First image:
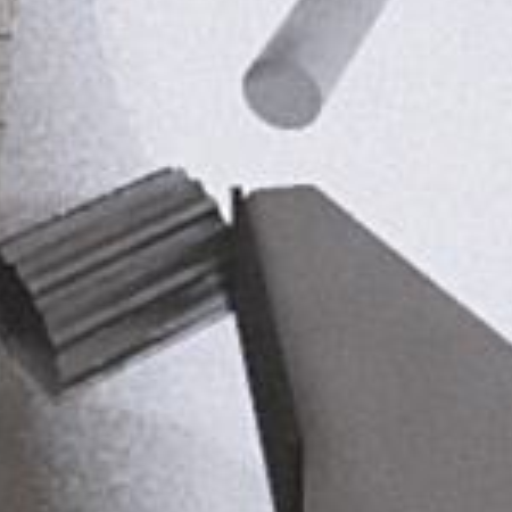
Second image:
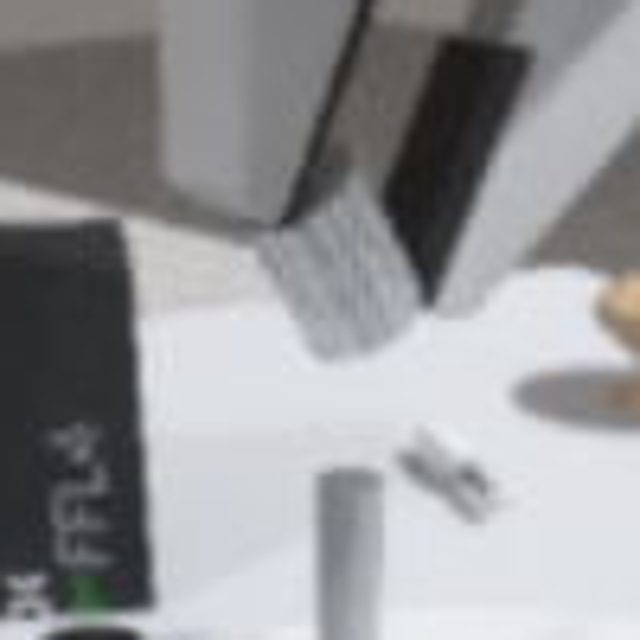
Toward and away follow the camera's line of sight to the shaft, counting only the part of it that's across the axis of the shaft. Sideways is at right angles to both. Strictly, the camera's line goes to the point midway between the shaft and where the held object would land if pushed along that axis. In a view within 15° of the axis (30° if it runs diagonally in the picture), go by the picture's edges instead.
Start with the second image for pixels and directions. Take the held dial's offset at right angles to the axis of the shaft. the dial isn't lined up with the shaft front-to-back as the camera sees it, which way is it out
forward, toward the camera

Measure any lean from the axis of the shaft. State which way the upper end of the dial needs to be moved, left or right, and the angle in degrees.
Right, 24 degrees

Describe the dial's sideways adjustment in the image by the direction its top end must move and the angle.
Right, 24°

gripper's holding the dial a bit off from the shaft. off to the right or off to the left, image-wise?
to the right

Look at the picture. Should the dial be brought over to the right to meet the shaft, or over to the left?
left

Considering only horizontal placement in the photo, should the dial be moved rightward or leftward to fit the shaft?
It should be moved leftward.

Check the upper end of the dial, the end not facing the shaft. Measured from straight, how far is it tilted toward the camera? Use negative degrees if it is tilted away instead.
22°

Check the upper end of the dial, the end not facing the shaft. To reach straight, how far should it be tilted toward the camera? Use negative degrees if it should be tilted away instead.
-22°

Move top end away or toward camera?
away
